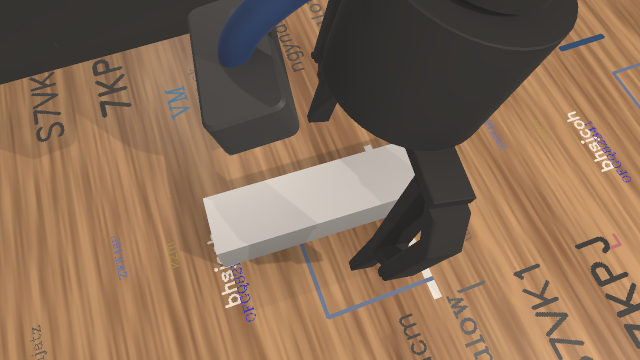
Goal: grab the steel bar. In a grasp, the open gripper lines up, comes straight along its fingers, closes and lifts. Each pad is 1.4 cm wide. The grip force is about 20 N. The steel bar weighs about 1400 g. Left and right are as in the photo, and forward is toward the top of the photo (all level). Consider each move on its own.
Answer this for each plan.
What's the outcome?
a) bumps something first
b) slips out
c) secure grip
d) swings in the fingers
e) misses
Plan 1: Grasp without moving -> e
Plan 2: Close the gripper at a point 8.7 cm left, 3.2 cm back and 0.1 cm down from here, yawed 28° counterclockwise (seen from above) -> e
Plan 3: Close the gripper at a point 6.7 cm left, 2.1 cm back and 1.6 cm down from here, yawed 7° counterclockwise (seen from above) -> d
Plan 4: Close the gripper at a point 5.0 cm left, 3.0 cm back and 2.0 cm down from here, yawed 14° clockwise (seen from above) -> d
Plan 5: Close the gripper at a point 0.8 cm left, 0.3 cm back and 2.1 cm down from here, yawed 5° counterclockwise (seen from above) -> c
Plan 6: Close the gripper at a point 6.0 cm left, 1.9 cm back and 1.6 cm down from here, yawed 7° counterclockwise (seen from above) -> d
